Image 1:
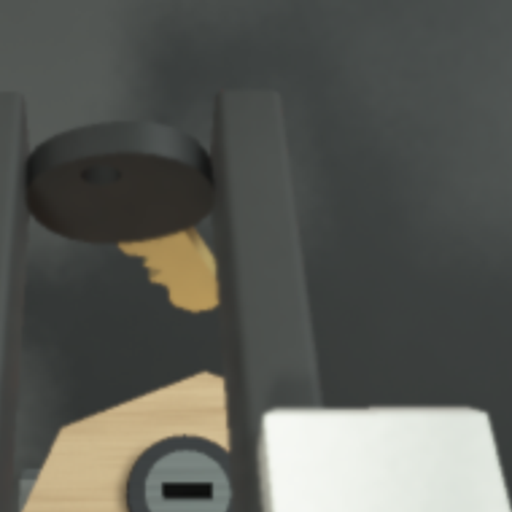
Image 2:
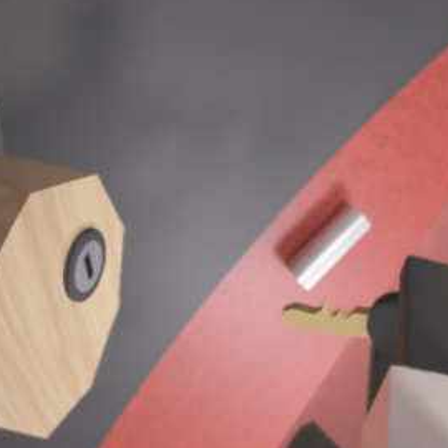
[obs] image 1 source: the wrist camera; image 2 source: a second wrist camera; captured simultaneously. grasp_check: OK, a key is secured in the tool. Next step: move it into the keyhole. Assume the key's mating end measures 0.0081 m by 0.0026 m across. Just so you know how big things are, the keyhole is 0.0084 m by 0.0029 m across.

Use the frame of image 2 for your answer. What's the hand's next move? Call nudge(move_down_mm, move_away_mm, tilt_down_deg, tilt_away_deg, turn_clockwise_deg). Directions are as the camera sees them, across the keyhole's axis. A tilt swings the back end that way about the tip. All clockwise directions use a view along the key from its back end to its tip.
nudge(2.3, -1.4, 7, 19, 0)
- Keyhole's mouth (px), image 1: [187, 491]
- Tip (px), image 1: [201, 300]
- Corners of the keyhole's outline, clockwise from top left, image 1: [161, 482], [212, 482], [213, 499], [162, 499]
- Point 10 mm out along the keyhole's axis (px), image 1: [190, 466]
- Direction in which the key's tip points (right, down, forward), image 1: [0.32, 0.49, 0.81]
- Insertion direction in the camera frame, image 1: [-0.01, 0.63, 0.77]
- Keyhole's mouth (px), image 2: [88, 266]
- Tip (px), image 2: [284, 312]
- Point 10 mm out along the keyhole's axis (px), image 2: [118, 275]
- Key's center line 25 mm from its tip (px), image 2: [379, 324]
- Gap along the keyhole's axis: 0.0565 m
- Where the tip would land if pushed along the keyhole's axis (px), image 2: [93, 258]
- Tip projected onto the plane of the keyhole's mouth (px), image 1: [183, 476]

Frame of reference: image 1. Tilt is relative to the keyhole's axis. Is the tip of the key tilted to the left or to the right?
The tip is tilted to the right.

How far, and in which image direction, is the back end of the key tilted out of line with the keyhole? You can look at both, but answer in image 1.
18° to the left
